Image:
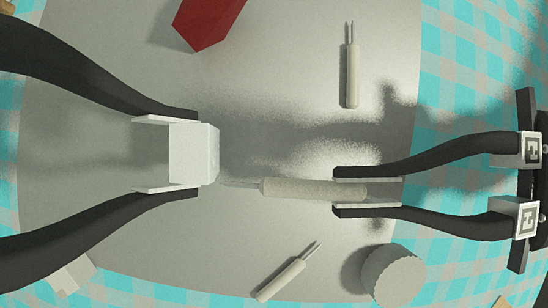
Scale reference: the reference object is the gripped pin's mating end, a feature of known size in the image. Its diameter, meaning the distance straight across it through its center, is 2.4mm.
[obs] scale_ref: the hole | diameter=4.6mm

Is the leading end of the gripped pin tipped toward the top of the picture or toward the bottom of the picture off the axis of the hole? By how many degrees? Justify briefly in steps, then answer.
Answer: Leading end at x=219, y=182
50 mm back along its center line: x=346, y=191
If it were straight, that would be at x=342, y=182
The difference has a component of 8.6 px toward the bottom of the picture
At about 2.51 px/mm, that's 8.6 / 2.51 = 3.4 mm
Its tail end leans asin(3.4 / 50) = 4° that way, so its leading end points toward the top of the picture
=> up, 4 deg
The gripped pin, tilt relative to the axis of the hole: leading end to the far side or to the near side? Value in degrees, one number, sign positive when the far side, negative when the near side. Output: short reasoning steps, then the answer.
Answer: If it were straight, the gripped pin would be seen about 80° from end-on
It's seen about 73° from end-on
Its tail end leans 80 - 73 = 7° to the near side, so its leading end points to the far side
=> 7
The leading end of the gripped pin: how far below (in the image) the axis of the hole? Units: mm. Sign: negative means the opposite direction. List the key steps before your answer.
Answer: Leading end at x=219, y=182, hole at x=212, y=162
Gap along the axis ≈ 2.3 mm
Pushed straight in, it lands at x=213, y=182
Its miss has a component of 20.0 px toward the bottom of the picture
Scale that way ≈ 2.51 px/mm
Offset = 20.0 / 2.51 = 8.0 mm
=> 8.0
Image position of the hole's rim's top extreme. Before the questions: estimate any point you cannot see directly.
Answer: x=213, y=157
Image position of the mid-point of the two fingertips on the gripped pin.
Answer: x=333, y=191
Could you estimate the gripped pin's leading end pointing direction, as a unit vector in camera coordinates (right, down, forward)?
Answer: [-0.99, -0.06, 0.10]
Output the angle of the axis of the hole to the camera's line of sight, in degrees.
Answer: 79 deg
